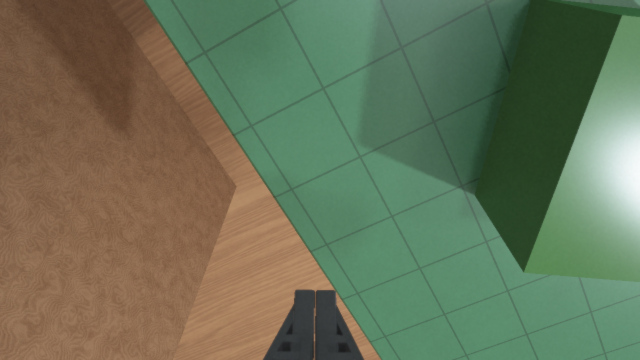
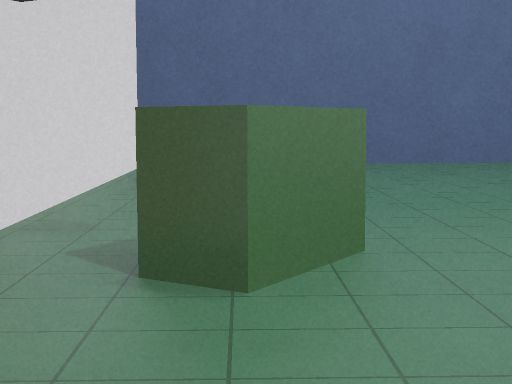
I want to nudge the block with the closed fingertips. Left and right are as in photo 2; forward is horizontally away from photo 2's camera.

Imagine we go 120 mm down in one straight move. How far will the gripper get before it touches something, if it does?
All the way
